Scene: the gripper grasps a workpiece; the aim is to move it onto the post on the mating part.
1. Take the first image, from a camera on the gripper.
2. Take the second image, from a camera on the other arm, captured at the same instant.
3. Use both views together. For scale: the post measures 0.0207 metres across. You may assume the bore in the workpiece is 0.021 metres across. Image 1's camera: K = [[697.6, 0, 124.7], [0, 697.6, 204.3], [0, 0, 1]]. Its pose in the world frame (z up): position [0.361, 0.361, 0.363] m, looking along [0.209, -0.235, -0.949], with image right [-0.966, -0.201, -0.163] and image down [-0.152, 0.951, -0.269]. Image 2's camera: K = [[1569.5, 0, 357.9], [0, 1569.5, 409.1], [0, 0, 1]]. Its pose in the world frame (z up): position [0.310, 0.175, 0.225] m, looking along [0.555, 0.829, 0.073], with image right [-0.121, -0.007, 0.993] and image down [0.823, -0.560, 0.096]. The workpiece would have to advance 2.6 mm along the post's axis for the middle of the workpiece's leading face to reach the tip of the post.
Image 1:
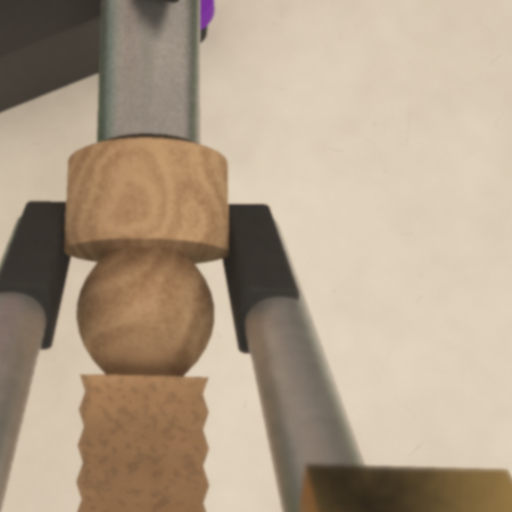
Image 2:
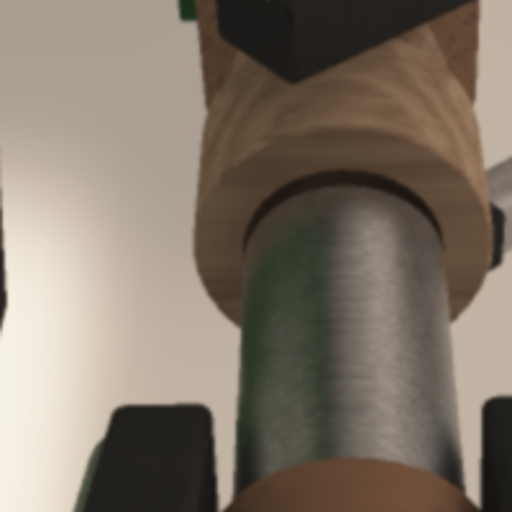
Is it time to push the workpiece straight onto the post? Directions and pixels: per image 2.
Yes. It's lined up and straight, so guide it straight on.

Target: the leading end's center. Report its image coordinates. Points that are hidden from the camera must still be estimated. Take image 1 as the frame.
(147, 163)

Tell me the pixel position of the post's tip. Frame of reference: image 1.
(148, 150)

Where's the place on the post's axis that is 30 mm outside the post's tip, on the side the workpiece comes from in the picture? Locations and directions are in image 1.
(146, 303)

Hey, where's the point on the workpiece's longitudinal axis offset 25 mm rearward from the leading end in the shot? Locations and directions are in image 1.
(145, 290)

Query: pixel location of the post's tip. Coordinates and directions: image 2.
(344, 267)

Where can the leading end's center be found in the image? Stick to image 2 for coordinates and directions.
(343, 252)

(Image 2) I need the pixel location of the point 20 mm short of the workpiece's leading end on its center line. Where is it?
(341, 141)

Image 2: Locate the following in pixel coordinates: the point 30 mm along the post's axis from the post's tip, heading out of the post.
(340, 104)

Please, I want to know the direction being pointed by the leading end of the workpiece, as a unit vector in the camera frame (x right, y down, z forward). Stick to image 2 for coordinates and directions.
[0.02, 0.70, -0.71]

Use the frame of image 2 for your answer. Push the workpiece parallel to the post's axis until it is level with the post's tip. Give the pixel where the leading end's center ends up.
(343, 268)

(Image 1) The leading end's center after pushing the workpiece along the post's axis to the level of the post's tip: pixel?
(147, 150)
